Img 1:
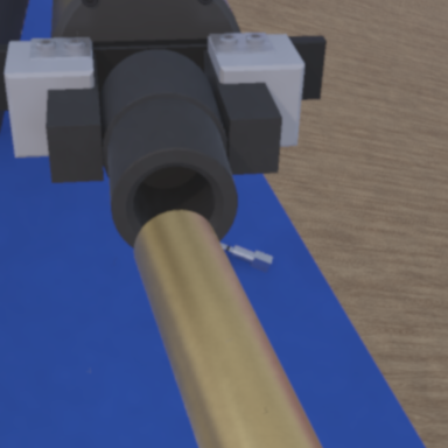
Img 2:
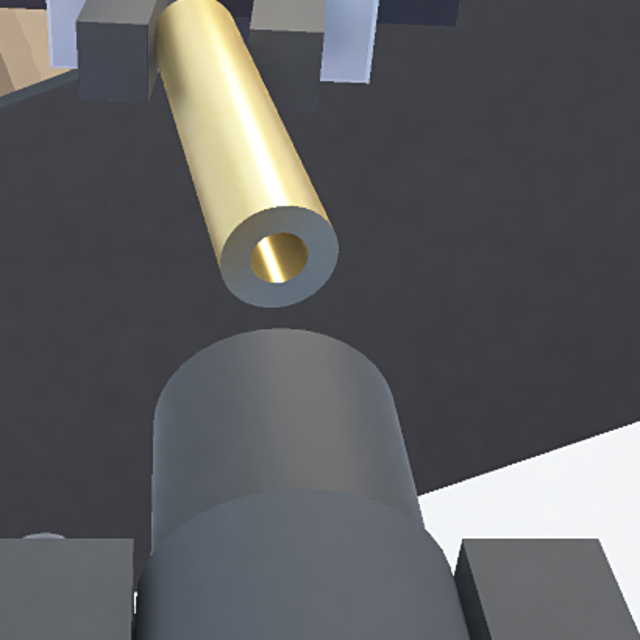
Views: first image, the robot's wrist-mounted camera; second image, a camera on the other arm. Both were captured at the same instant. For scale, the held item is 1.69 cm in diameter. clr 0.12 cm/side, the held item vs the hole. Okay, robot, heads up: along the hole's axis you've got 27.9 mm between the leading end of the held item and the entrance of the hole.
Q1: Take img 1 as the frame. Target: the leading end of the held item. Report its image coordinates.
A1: (175, 247)
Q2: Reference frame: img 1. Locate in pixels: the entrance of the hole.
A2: (175, 207)
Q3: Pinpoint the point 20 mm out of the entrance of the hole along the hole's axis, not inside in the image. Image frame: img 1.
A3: (183, 253)
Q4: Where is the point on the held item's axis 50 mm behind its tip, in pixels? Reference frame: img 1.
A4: (244, 414)
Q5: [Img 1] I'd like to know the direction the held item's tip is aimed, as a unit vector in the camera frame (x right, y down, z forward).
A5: [-0.24, -0.60, 0.77]
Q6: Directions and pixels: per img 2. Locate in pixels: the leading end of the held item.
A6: (279, 258)
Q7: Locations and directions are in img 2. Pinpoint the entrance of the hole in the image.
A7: (273, 423)
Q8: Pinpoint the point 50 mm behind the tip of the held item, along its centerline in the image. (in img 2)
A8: (221, 107)
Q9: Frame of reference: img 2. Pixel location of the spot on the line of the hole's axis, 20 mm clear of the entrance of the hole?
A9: (263, 329)
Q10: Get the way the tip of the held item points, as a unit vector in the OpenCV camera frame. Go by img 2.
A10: [0.12, 0.59, -0.80]
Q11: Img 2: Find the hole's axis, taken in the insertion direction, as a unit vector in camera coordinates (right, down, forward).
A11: [-0.01, 0.60, -0.80]
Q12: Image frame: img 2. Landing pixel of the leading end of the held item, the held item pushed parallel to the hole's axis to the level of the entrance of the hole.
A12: (297, 381)
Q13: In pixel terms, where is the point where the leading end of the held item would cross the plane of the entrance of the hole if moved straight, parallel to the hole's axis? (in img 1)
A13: (164, 182)
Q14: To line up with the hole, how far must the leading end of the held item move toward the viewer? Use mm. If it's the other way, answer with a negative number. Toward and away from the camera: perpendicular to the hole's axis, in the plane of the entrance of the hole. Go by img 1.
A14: -6.9
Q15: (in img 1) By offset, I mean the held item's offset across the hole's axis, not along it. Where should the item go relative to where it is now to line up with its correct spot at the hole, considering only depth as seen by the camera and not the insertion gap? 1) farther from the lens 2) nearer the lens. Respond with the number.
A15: 1
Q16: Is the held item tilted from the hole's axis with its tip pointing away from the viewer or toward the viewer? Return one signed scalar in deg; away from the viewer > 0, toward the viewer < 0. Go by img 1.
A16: -1
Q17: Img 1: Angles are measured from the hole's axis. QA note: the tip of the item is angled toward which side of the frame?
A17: Left
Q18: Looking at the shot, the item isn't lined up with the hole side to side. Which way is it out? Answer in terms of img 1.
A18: Left
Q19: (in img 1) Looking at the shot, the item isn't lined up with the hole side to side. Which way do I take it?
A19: Right
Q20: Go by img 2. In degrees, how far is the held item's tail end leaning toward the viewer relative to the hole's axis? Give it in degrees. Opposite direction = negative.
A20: +1
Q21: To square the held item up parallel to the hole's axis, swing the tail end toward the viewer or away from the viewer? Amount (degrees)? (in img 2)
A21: Away, 1°
